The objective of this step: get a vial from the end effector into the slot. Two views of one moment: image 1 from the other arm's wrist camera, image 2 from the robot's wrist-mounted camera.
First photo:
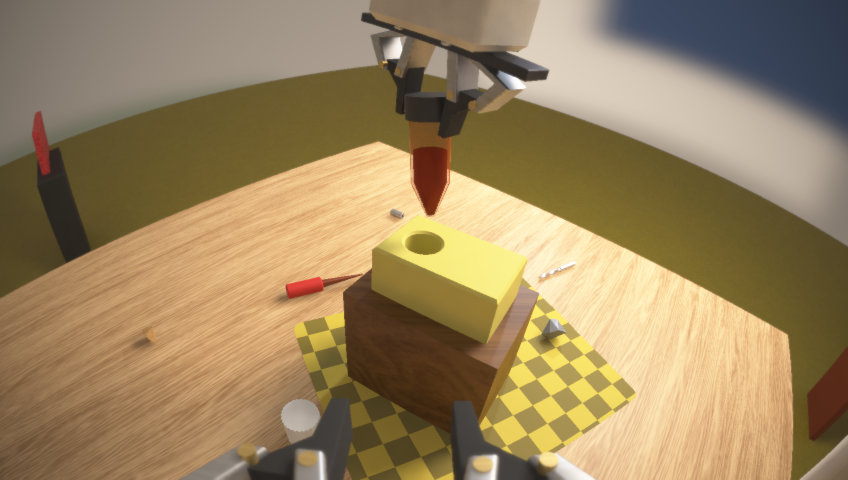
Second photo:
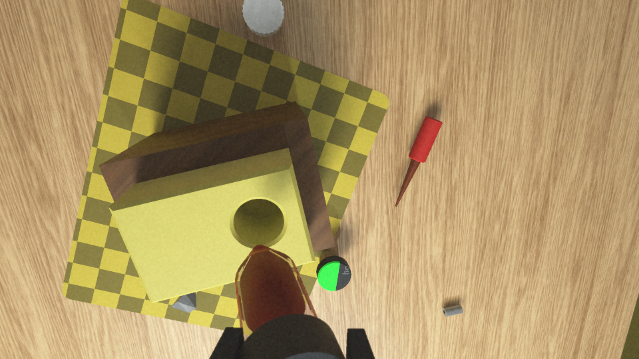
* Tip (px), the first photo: (430, 214)
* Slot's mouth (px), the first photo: (423, 242)
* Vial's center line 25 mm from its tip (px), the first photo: (430, 177)
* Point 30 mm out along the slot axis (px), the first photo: (427, 202)
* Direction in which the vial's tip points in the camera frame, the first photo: [0.01, 0.89, 0.47]
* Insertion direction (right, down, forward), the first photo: [-0.10, 0.82, 0.56]
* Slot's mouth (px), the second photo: (258, 223)
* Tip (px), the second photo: (259, 250)
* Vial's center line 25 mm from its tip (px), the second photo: (268, 282)
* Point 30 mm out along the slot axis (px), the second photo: (256, 254)
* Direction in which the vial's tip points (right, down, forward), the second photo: [-0.29, -0.31, 0.91]
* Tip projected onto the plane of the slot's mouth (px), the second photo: (260, 231)
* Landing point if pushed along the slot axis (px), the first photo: (427, 239)
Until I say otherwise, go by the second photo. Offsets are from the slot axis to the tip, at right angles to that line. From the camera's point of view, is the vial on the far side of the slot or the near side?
The far side
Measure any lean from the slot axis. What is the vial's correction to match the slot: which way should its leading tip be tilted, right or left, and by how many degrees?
Right, 9 degrees
